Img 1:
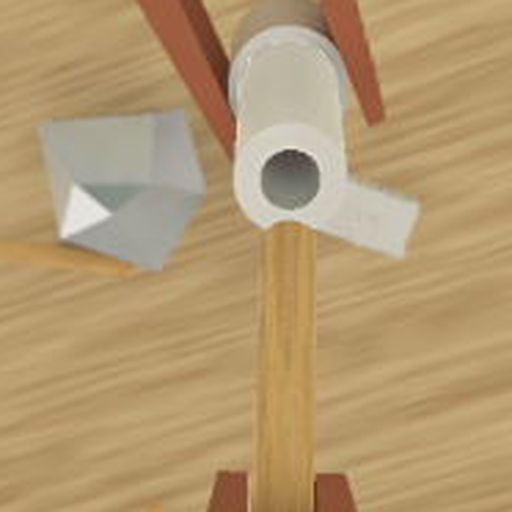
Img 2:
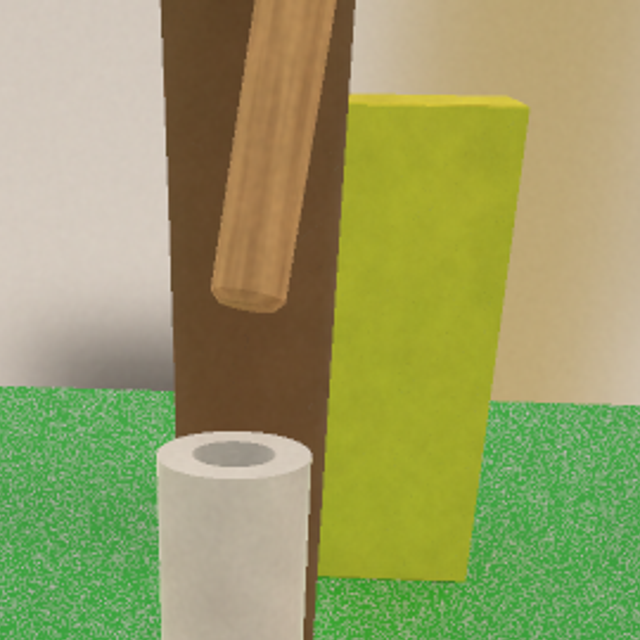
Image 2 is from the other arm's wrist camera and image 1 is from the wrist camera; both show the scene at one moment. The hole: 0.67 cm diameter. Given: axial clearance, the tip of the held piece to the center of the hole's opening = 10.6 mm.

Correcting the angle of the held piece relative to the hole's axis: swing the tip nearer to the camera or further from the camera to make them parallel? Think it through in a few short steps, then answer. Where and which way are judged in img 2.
If it were straight, the held piece would be seen about 79° from end-on
It's seen about 98° from end-on
Its tail end leans 98 - 79 = 19° further from the camera, so its tip points nearer to the camera
=> further
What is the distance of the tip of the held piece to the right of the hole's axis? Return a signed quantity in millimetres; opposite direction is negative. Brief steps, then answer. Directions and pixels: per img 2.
Tip at [246, 306], hole at [234, 453]
Gap along the axis ≈ 10.6 mm
Pushed straight in, it lands at [244, 447]
Its miss has a component of 10.6 px to the right
Scale that way ≈ 12.52 px/mm
Offset = 10.6 / 12.52 = 0.8 mm
=> 0.8
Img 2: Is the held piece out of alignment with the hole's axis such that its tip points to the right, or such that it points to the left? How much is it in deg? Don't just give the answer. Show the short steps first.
Tip at [246, 306]
10 mm back along its center line: [270, 160]
If it were straight, that would be at [248, 153]
The difference has a component of 22.0 px to the right
At about 13.92 px/mm, that's 22.0 / 13.92 = 1.6 mm
Its tail end leans asin(1.6 / 10) = 9° that way, so its tip points to the left
=> 9° left
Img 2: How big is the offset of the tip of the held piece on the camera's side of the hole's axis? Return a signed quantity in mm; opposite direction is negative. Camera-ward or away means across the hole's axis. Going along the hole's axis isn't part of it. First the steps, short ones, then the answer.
Img 2: tip at [246, 306], hole at [234, 453]
Img 1: tip at [289, 236], hole at [290, 180]
Let g be the gap along the axis, d the offset away from img 2's camera, and s the offset to the right in img 2
s ≈ 0.8 mm
In img 2 it looks 10.6 mm out along the axis: 0.96 g + 0.29 d = 10.6
In img 1 it looks 5.5 mm out along the axis: 0.35 g + 0.88 d + 0.33 s = 5.5
Solving: g = 10.5 mm, d = 1.8 mm
=> -1.8
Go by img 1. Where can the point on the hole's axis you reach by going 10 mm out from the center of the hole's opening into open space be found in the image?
[291, 216]
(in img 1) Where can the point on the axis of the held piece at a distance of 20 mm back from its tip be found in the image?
[285, 387]
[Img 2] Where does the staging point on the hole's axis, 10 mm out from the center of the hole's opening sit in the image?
[235, 319]
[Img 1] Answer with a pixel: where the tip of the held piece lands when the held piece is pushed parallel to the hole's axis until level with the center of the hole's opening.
[289, 197]
